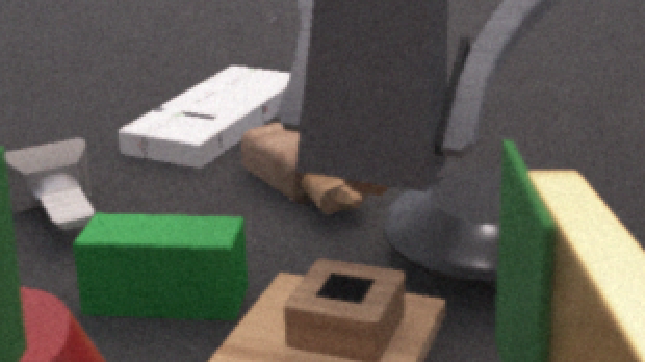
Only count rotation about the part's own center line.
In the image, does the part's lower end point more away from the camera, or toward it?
Away
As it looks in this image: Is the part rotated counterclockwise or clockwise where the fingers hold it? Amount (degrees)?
1° counterclockwise
